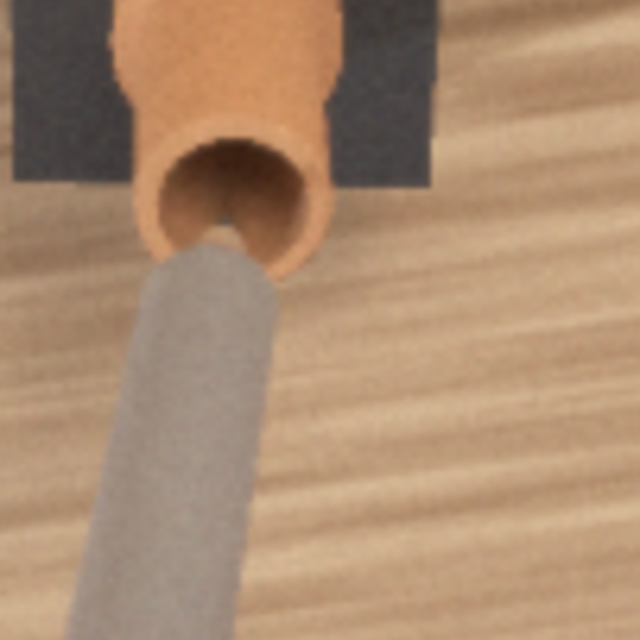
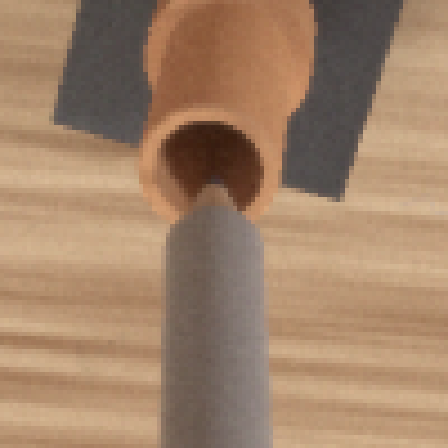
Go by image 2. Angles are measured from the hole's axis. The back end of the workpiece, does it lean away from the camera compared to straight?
Yes

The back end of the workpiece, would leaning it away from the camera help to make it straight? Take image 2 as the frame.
No

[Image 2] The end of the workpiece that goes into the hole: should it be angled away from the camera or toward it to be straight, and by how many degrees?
Away from the camera, 2°

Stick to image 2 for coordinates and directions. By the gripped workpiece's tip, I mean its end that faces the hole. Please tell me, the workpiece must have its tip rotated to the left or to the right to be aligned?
To the right.

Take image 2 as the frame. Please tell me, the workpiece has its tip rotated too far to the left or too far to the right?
Too far to the left.
